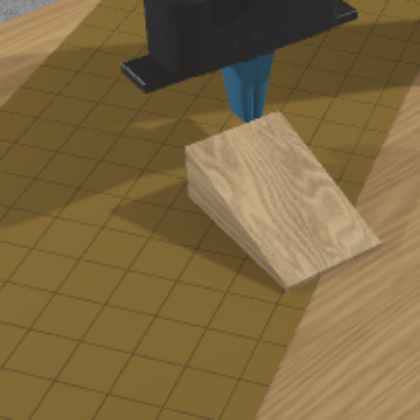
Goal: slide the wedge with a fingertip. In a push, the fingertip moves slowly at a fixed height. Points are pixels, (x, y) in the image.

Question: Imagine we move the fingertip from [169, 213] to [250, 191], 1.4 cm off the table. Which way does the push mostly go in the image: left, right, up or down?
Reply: right

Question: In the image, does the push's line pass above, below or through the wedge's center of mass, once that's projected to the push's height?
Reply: Through it

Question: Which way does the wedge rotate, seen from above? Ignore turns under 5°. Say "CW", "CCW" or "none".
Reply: none
